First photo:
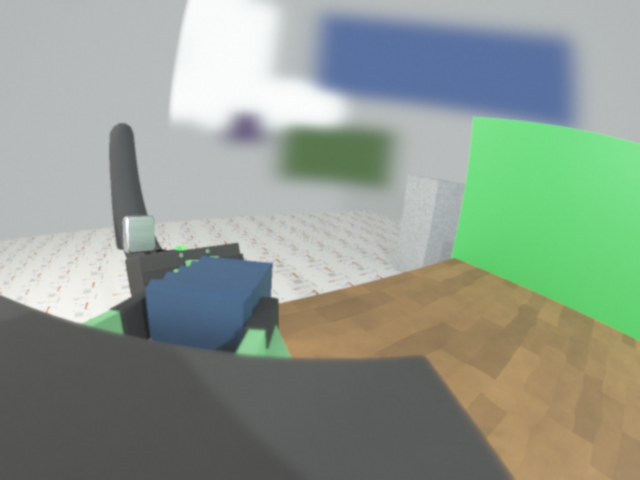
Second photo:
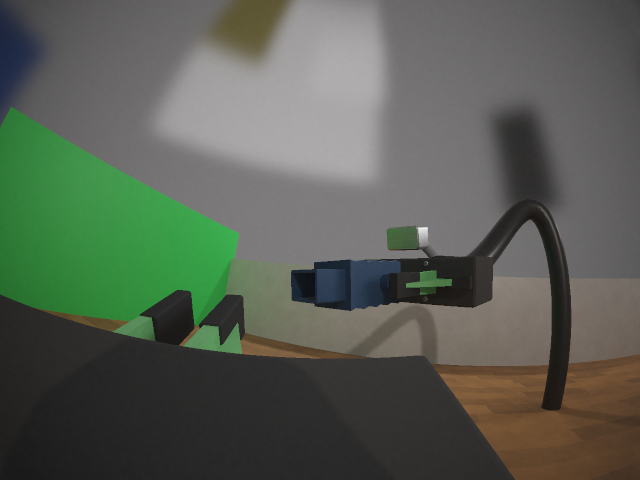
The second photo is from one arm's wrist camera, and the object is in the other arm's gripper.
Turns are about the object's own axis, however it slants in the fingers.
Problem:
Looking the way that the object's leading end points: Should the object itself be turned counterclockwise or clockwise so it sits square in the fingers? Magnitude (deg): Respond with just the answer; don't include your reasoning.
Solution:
counterclockwise, 2°
